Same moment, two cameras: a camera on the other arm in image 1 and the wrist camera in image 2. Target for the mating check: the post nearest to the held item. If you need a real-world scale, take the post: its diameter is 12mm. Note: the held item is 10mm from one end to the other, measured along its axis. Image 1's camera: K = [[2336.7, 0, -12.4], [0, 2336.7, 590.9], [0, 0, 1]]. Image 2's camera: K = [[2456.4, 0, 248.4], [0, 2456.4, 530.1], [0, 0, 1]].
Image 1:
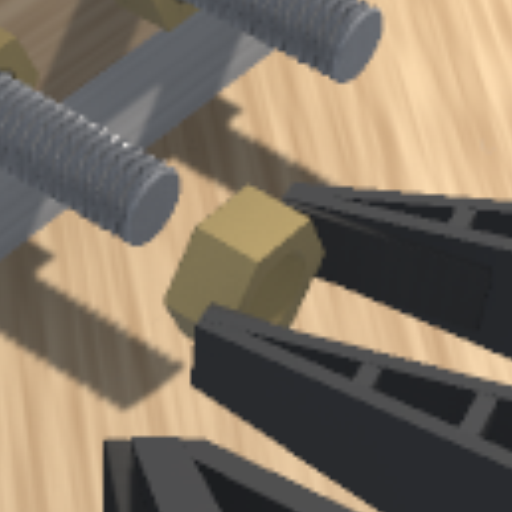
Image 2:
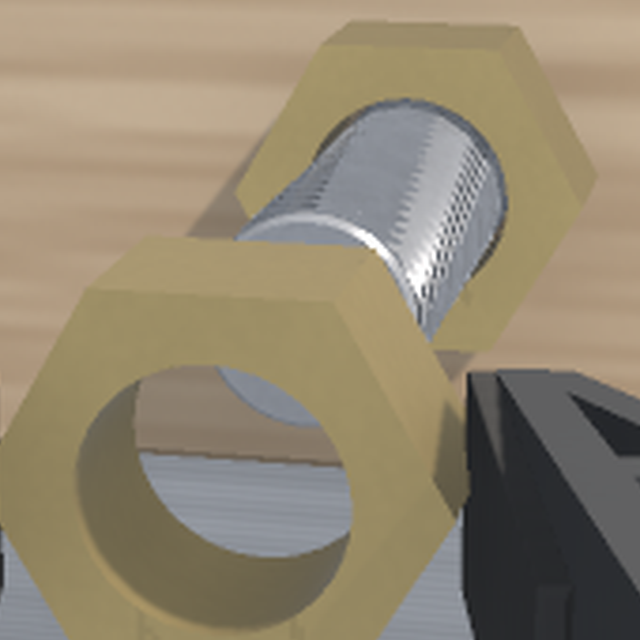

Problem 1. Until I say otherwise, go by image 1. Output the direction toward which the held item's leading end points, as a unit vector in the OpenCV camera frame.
[-0.75, -0.52, 0.40]
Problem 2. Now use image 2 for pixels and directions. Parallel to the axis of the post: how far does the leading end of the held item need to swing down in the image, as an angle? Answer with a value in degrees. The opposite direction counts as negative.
0
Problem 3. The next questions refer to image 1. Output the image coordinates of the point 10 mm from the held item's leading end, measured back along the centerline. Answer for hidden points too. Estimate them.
[273, 295]
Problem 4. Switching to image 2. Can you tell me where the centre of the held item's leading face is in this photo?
[261, 433]
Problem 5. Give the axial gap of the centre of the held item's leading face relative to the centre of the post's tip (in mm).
10 mm
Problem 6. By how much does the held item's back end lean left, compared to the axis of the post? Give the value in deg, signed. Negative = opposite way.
0
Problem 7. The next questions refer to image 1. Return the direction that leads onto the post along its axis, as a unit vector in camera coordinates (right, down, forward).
[-0.75, -0.52, 0.41]
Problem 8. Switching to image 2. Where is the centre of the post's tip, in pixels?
[307, 324]
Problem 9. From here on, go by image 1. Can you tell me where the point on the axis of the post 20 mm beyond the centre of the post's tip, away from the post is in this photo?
[275, 278]
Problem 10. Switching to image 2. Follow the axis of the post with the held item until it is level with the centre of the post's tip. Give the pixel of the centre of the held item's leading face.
[305, 374]
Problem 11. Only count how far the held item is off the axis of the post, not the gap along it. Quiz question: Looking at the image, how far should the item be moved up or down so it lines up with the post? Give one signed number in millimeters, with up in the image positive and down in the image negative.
+3 mm
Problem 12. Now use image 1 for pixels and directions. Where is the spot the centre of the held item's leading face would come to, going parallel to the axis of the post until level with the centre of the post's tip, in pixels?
[153, 224]
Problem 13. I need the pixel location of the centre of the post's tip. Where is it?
[155, 208]
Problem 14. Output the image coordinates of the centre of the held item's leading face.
[213, 259]
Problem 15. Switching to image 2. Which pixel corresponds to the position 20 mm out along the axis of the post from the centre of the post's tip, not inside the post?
[214, 442]
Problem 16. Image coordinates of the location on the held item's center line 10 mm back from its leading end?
[211, 501]
